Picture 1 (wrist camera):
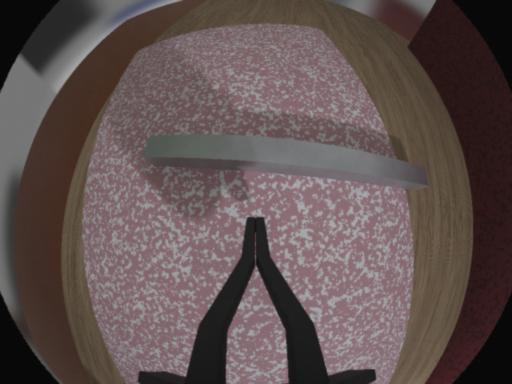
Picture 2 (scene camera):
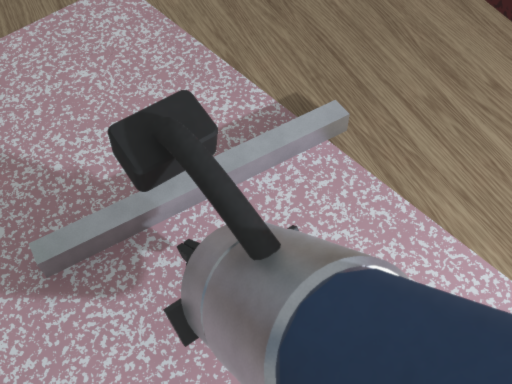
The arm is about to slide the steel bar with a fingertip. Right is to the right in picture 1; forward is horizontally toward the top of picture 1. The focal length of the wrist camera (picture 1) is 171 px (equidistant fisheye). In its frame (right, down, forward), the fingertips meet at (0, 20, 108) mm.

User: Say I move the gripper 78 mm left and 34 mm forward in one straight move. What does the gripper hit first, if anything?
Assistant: Nothing

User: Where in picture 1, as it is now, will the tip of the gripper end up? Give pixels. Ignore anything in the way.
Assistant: (154, 175)
